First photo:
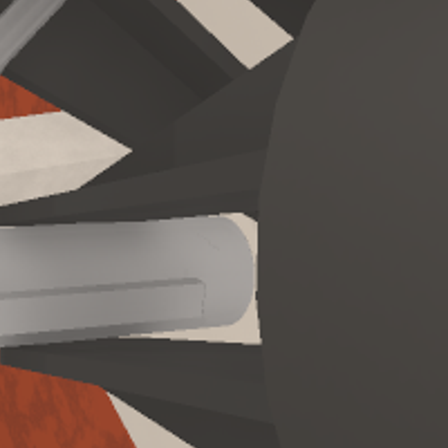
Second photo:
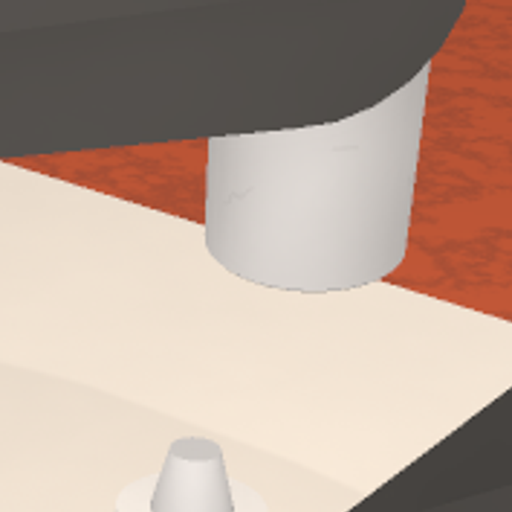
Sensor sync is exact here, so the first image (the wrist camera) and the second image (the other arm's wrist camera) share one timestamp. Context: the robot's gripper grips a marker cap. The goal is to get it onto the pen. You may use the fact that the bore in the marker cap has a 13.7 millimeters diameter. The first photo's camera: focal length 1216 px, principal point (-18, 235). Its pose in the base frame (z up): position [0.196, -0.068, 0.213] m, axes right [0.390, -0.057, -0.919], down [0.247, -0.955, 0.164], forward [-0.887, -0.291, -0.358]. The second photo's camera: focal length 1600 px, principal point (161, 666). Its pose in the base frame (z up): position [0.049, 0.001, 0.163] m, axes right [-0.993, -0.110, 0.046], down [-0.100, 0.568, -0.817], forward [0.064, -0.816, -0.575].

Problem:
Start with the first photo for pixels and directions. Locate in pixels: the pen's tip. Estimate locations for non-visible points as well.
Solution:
(290, 112)

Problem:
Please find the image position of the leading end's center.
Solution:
(222, 270)

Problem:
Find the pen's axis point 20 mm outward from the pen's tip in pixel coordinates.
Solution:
(168, 131)

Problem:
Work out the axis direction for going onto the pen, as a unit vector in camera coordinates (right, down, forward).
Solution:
[0.92, -0.16, 0.36]

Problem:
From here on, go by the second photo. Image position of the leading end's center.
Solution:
(304, 244)

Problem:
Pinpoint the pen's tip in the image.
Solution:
(195, 449)

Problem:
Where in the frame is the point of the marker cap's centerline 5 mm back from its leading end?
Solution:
(309, 186)

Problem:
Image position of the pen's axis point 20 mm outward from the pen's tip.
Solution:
(213, 176)

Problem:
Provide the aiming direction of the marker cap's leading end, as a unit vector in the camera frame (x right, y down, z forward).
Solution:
[-0.02, 0.75, 0.67]

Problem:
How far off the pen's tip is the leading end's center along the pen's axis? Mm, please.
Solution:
7.1 mm

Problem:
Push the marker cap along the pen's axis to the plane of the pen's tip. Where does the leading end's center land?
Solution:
(296, 325)

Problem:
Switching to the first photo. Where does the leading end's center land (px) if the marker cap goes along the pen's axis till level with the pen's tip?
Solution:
(261, 262)

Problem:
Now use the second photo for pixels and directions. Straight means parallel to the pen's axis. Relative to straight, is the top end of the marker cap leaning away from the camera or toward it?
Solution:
It leans 7 degrees toward the camera.

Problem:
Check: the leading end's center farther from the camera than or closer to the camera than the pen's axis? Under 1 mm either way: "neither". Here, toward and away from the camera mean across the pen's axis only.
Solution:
farther

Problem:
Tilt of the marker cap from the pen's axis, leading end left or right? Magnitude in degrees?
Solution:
1 degree right

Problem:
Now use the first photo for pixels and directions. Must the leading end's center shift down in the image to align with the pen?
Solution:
no

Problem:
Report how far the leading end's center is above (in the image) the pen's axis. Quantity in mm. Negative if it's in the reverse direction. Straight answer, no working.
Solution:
-20.9
